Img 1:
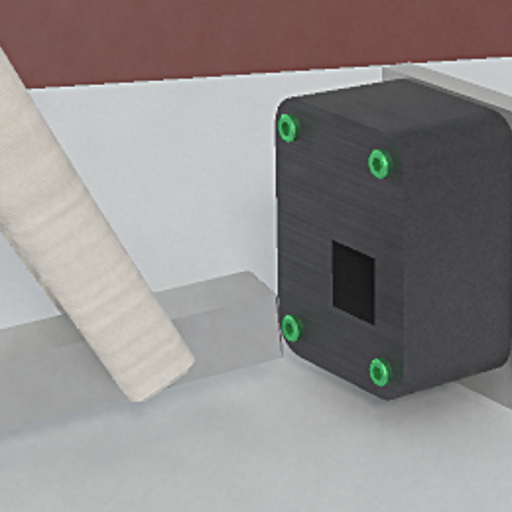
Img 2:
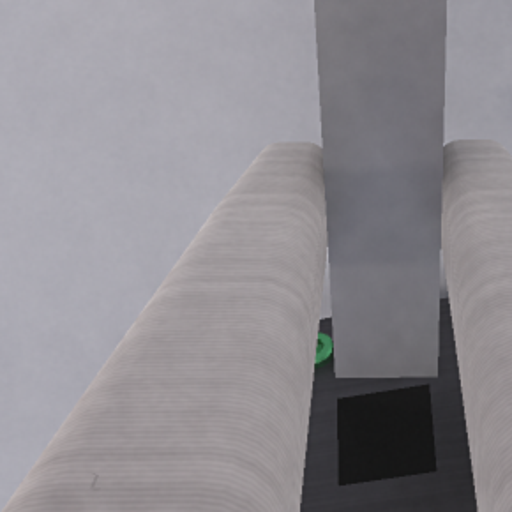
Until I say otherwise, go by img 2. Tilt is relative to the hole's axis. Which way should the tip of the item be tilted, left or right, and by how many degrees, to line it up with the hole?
Right, 13.2 degrees
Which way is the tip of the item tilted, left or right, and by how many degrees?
Left, 13.2 degrees
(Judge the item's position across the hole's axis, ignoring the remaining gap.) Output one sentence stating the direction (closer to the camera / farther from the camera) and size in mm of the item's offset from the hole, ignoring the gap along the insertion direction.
The item is 2.1 mm farther from the camera.
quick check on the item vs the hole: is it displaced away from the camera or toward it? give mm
away from the camera, 2.1 mm
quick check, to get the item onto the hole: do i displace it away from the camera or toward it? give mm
toward the camera, 2.1 mm
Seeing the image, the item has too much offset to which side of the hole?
The right
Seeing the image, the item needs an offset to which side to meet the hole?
The left
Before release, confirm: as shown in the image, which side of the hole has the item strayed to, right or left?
Right
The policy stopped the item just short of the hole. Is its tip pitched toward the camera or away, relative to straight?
Its tip is pitched toward the camera.
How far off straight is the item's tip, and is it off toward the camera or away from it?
1.8°, toward the camera
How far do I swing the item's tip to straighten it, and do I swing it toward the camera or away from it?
1.8°, away from the camera
